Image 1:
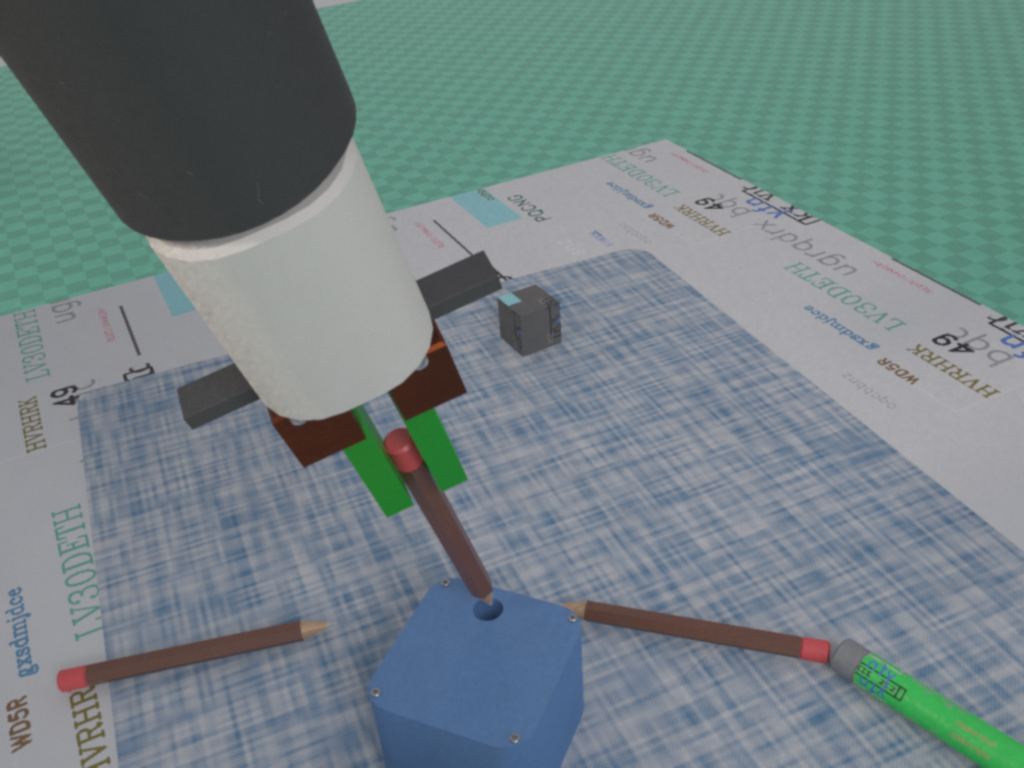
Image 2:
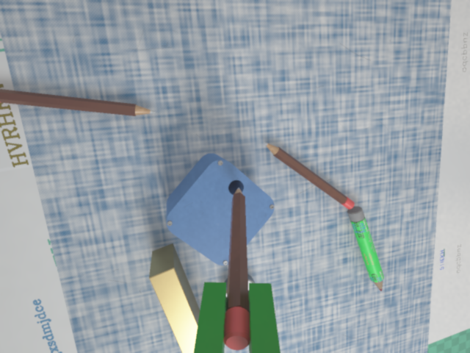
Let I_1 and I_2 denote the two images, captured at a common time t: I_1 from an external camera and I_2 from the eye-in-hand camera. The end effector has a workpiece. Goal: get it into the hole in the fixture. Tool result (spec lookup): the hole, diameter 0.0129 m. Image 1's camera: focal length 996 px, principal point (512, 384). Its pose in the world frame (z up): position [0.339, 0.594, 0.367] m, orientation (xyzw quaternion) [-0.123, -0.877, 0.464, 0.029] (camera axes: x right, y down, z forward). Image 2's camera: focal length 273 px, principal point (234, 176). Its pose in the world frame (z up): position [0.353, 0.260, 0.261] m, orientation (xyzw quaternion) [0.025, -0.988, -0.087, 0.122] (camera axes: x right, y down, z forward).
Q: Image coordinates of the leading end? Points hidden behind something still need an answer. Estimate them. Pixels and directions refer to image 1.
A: (490, 604)
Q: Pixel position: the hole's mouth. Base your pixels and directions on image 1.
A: (488, 609)
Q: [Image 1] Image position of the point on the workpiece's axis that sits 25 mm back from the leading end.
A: (476, 578)
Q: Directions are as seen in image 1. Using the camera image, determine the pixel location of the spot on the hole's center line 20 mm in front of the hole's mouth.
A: (484, 575)
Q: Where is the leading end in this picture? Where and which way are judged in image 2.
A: (238, 188)
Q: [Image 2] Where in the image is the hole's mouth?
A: (236, 187)
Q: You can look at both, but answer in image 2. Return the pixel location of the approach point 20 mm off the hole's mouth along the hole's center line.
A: (242, 193)
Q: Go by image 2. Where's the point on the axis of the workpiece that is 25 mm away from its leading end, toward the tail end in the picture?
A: (238, 204)
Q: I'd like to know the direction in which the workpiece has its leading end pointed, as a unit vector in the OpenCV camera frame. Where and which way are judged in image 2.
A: [0.02, -0.42, 0.91]
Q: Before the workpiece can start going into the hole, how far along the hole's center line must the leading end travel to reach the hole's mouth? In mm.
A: 2.4 mm
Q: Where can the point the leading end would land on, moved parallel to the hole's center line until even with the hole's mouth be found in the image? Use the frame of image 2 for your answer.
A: (237, 187)
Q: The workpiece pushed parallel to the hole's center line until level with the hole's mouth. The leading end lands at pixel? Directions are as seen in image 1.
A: (491, 608)
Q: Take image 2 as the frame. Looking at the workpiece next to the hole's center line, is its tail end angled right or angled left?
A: Left
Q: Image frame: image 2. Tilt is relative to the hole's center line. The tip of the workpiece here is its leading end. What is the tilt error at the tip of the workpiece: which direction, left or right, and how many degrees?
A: Right, 14.2°
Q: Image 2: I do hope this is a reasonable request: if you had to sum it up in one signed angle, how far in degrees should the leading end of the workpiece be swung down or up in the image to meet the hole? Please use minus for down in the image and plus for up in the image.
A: -14.2°
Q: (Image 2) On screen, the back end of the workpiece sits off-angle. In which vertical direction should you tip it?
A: Up
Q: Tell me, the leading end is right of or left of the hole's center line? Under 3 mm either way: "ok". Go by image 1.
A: ok
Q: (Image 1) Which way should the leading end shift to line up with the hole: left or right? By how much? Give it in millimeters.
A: 1.4 mm left
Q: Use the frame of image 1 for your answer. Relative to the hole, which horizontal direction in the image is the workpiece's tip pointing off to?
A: Right
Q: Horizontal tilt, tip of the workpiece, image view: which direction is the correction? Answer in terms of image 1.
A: Left
